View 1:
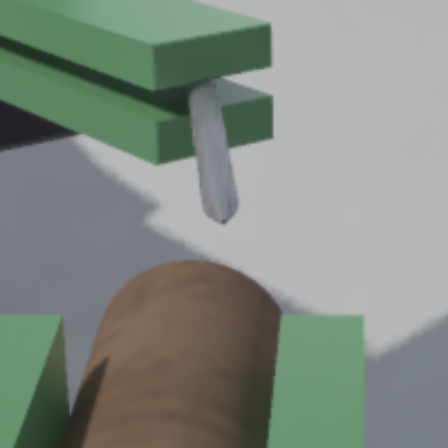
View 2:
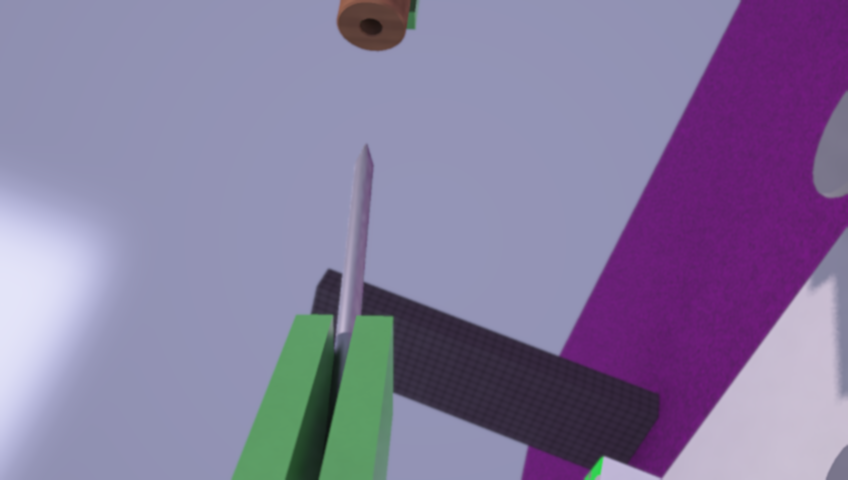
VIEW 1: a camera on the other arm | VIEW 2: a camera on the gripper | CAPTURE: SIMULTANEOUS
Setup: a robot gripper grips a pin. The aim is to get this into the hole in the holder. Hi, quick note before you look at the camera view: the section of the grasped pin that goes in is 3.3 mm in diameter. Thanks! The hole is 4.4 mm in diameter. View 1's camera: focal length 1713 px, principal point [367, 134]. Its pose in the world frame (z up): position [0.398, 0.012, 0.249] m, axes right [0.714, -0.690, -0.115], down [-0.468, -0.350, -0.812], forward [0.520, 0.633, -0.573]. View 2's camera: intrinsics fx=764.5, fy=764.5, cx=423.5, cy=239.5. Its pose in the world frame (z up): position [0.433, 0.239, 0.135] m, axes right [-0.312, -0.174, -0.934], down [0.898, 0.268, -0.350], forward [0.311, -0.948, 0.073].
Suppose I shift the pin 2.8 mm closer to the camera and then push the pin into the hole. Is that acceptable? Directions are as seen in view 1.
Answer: No. Tilt the pin's rear end 7 deg right and 5 deg closer to the camera, pivoting on its tip. Then make that move, and push it straight in.
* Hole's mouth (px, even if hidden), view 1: [195, 345]
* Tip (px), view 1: [223, 222]
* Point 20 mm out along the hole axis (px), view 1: [218, 229]
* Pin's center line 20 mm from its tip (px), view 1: [212, 153]
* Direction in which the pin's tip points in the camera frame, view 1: [0.13, 0.28, -0.95]
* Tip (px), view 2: [366, 144]
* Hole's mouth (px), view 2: [371, 27]
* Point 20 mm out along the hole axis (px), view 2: [356, 108]
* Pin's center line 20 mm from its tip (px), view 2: [357, 235]
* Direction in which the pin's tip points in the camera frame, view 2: [0.02, -0.79, 0.61]
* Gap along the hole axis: 27.9 mm
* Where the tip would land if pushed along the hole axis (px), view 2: [385, 27]
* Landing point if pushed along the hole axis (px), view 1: [192, 380]

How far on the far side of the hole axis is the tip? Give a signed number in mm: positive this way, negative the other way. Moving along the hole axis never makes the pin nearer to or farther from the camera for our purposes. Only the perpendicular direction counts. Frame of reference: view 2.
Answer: -0.8

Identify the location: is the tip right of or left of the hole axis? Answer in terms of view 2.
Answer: Right

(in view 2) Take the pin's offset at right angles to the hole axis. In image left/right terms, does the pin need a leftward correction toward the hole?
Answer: Yes
